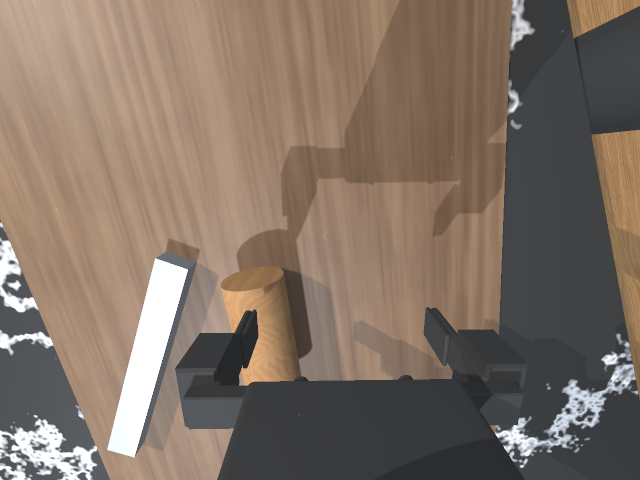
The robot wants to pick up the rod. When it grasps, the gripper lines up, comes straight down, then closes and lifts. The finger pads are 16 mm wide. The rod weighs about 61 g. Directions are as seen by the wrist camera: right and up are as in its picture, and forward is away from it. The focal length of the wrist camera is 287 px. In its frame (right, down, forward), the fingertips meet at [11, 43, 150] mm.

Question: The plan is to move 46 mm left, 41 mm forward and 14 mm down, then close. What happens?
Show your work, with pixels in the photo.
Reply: Open fingertips: [202, 326] and [333, 325]
Their height above the table: 21 mm
Way in: clear.
The fingers overlap it by 19 mm from their tips.
Width at the pads: 40 mm
Once gripped, the pads press on it about 5° from head-on.
Weight: about 61 g
Center of mass: [264, 334], 7 mm horizontally from the middle of where it's gripped
The pads can hold that.
Answer: It's held firmly, and lifts cleanly.

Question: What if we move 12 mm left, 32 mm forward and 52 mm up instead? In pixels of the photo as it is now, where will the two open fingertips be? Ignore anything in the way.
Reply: [249, 225] and [386, 223]

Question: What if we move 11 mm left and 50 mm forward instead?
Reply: [257, 302] and [382, 300]
